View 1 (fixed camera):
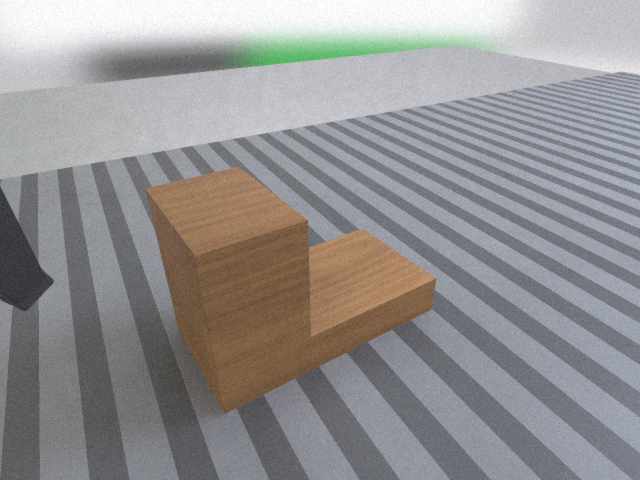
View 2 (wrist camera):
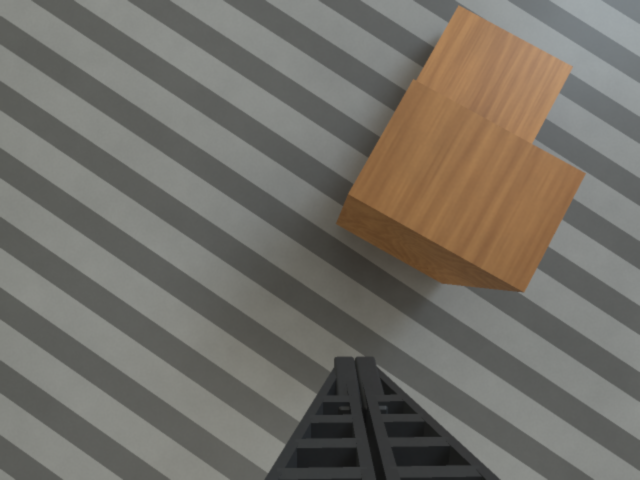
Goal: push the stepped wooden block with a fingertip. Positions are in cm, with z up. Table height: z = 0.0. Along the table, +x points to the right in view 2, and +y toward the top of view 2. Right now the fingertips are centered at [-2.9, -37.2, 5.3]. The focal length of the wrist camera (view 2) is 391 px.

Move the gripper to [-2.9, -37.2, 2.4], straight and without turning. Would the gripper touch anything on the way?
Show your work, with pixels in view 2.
Path of the gripper's tip: [353, 372] to [345, 350]
Height above the table: 5.3 cm to 2.4 cm
Nothing is in the way.
Answer: No.

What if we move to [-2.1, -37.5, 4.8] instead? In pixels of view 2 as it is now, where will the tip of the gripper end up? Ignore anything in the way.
[380, 378]
